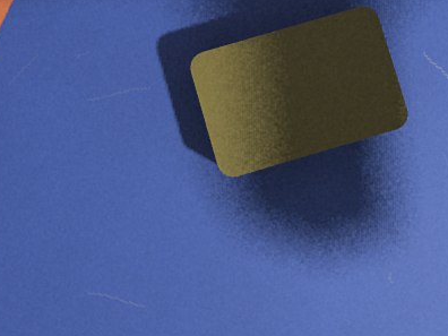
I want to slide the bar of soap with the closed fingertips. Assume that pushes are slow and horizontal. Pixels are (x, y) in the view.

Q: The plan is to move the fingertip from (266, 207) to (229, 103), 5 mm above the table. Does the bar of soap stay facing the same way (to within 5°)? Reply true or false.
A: false
